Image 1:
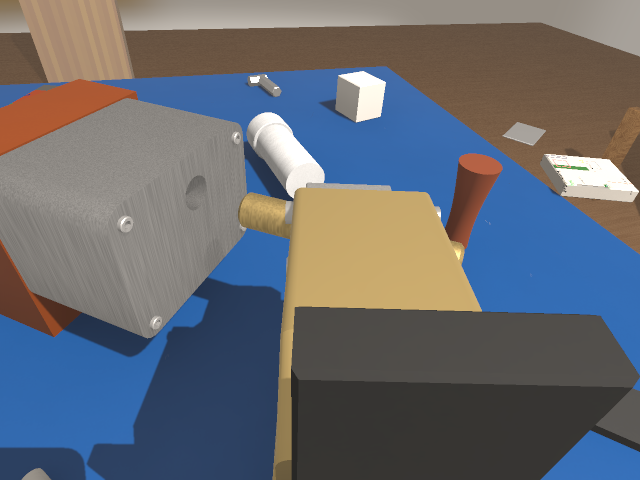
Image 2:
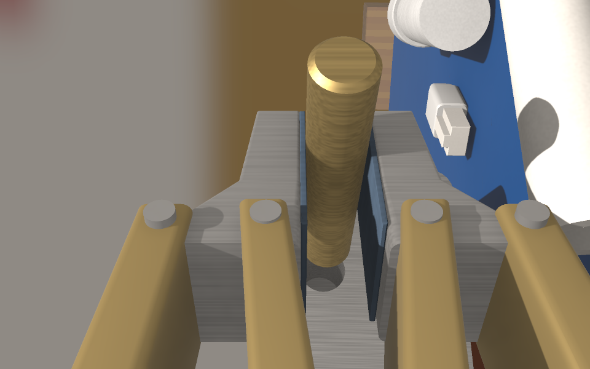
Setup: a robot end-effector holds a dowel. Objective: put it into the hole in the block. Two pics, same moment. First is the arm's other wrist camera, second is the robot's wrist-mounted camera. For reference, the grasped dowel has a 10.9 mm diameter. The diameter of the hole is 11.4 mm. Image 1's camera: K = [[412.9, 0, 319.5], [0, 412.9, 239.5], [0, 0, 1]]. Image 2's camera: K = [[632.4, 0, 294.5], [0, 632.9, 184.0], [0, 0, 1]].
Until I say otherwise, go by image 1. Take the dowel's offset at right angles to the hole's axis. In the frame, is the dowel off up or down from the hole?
down

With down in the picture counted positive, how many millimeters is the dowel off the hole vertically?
0.7 mm

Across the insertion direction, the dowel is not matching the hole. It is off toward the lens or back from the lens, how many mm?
Toward the lens, 0.8 mm.
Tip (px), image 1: (244, 209)
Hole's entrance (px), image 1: (196, 193)
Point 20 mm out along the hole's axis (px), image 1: (252, 208)
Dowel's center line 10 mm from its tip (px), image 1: (274, 216)
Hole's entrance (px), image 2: (322, 270)
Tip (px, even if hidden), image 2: (326, 247)
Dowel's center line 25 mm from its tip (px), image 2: (331, 194)
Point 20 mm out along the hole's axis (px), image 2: (326, 239)
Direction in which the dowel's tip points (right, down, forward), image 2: [0.00, 0.50, 0.86]
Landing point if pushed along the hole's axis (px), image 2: (322, 274)
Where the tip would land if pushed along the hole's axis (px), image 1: (194, 194)

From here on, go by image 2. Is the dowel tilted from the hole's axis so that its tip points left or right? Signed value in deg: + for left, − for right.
-1

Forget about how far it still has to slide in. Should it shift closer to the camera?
No

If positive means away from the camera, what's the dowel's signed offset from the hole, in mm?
-1.0 mm
